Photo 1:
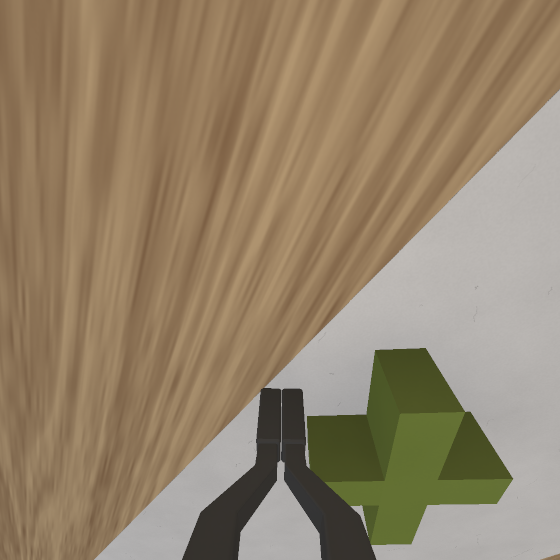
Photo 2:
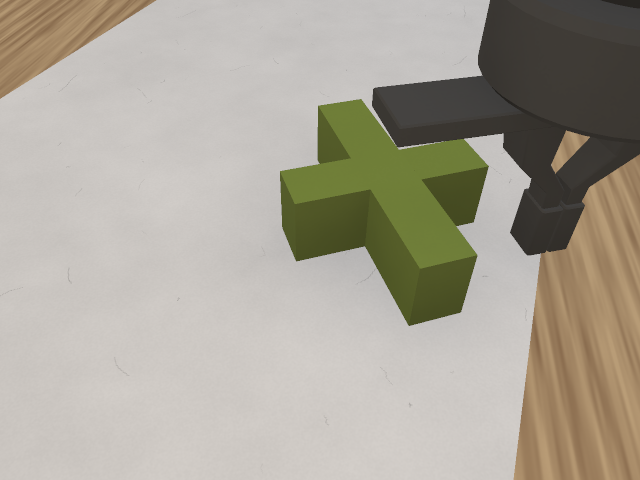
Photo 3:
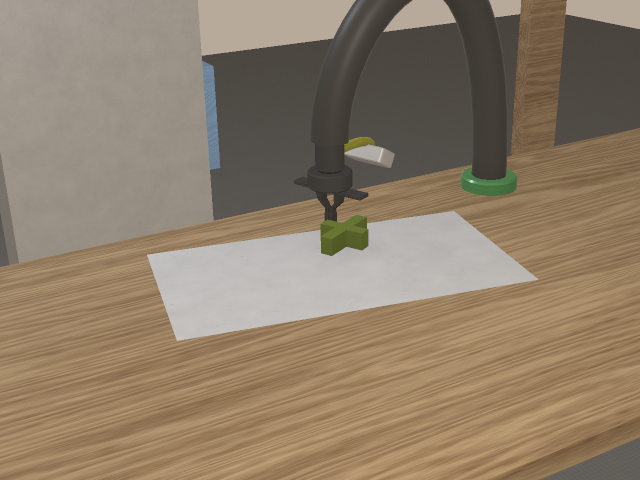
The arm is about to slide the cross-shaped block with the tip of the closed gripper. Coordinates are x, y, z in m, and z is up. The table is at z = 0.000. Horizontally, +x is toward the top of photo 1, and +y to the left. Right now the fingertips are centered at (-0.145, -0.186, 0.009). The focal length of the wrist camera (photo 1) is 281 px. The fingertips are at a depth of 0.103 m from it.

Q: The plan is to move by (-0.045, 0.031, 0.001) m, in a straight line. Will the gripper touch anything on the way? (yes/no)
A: no

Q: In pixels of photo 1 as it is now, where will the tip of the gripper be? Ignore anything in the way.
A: (211, 466)

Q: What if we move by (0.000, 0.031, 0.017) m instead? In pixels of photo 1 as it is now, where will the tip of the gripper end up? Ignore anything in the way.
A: (180, 444)

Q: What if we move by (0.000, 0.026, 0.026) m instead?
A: (188, 476)
